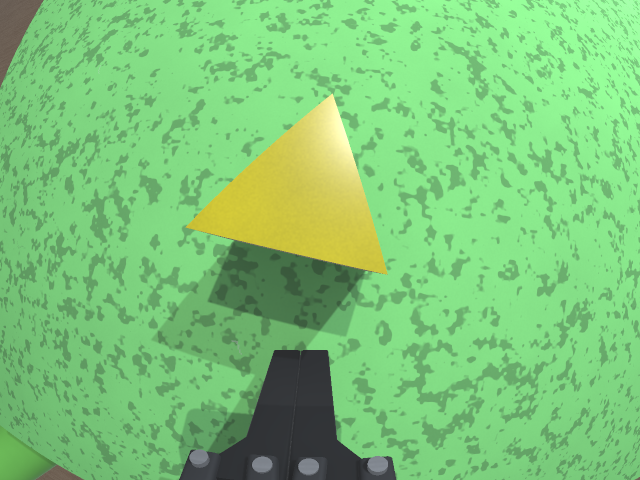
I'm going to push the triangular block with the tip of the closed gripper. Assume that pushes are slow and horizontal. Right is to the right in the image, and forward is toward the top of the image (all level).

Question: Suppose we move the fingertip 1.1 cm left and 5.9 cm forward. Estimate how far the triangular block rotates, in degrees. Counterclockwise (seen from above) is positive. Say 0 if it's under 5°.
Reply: -24

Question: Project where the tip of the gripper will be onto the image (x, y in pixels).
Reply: [270, 211]

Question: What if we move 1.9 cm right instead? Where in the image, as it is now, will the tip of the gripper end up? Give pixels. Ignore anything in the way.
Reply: [354, 372]

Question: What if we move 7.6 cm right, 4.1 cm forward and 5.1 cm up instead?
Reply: [592, 257]
